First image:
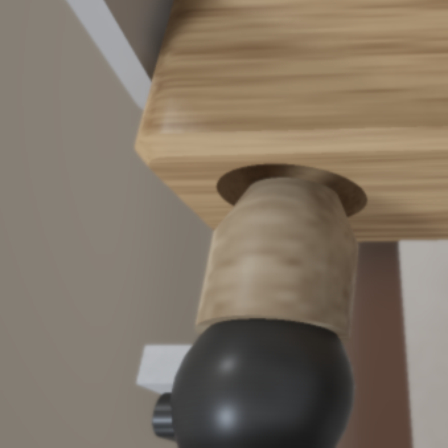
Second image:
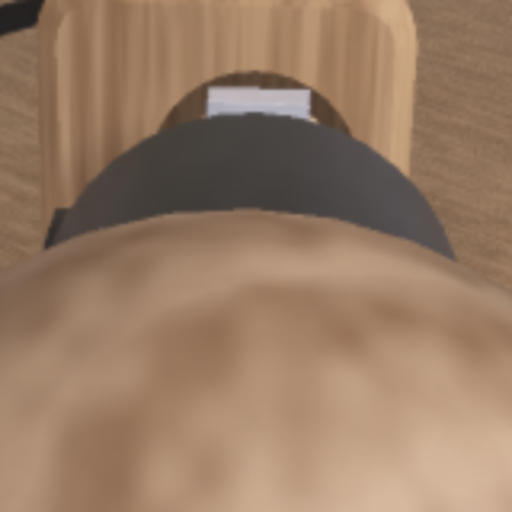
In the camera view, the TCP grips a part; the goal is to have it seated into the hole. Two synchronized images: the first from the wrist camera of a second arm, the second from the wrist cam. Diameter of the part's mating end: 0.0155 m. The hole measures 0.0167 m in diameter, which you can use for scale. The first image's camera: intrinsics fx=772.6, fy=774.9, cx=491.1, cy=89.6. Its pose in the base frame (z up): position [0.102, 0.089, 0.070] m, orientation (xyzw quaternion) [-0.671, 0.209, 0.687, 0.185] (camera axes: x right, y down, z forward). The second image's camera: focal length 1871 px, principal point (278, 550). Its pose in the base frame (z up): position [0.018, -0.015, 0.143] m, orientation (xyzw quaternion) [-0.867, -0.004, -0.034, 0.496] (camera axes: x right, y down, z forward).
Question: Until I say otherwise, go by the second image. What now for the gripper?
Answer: It's lined up and straight, so push it straight in.
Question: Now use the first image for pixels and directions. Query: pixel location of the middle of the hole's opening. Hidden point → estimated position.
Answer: (293, 195)
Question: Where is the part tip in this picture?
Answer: (293, 196)
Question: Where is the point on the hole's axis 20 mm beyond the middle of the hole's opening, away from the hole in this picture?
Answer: (265, 381)
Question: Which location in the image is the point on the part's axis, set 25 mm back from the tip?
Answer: (258, 438)
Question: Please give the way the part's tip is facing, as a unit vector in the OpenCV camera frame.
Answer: [0.00, -0.86, 0.51]
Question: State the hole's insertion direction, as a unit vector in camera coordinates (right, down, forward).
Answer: [0.00, -0.86, 0.51]
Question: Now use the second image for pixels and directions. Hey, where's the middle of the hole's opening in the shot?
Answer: (254, 177)
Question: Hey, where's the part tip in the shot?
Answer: (257, 180)
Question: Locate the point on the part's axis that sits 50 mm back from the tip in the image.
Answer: (247, 457)
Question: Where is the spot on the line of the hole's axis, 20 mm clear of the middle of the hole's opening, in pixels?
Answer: (252, 264)
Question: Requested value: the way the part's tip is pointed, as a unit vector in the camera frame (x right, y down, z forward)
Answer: [0.00, -0.48, 0.88]
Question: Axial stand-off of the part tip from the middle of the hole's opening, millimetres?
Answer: 0.2 mm
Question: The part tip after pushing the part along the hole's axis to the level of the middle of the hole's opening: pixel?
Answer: (257, 179)
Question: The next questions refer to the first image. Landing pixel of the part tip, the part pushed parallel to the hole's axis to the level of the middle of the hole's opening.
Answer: (294, 194)
